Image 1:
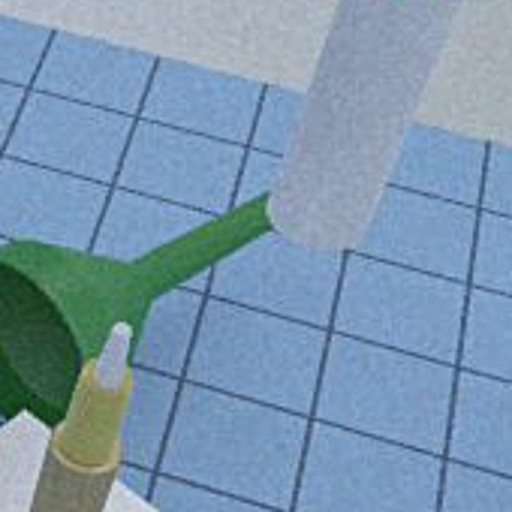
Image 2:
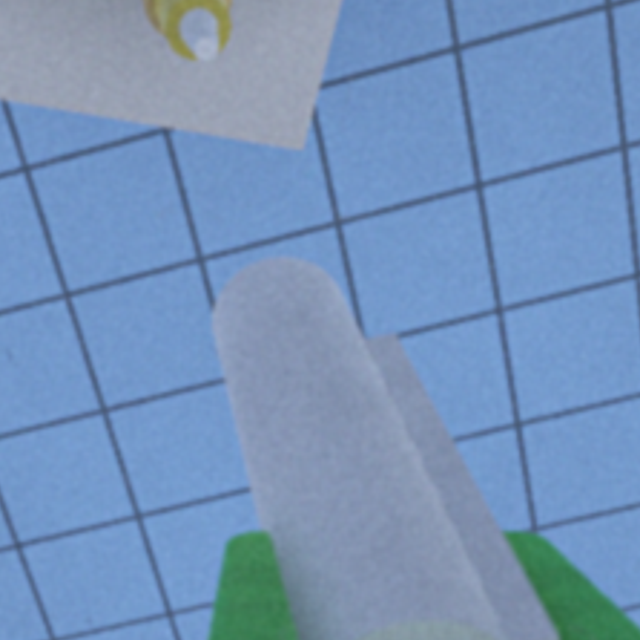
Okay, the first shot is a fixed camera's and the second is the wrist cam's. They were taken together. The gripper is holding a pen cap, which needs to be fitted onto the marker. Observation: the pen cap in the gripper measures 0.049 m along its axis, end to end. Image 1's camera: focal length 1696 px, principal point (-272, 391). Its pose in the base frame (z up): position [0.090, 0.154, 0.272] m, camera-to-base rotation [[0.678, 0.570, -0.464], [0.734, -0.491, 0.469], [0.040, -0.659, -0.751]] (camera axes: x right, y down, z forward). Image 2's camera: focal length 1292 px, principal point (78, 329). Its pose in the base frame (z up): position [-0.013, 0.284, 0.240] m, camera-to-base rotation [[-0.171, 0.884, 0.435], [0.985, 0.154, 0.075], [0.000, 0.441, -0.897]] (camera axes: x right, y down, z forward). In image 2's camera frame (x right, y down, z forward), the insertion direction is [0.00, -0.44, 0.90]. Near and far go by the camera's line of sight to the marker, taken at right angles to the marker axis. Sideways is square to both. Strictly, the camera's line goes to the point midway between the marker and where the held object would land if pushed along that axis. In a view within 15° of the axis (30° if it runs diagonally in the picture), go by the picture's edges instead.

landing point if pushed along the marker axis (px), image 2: (243, 208)
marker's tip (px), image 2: (206, 49)
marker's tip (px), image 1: (122, 329)
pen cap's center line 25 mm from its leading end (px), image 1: (382, 44)
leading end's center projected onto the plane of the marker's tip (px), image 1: (254, 369)
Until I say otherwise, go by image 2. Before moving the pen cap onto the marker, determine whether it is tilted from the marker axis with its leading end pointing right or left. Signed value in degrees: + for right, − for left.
-0.8
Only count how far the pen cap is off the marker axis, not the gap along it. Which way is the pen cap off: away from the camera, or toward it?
away
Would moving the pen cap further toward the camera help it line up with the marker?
Yes
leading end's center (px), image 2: (278, 317)
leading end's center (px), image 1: (315, 218)
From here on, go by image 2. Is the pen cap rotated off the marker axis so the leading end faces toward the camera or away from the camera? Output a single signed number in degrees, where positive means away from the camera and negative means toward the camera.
0.7
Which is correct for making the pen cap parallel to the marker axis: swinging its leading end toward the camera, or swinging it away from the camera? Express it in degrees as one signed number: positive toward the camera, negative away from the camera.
0.7
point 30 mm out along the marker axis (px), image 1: (176, 156)
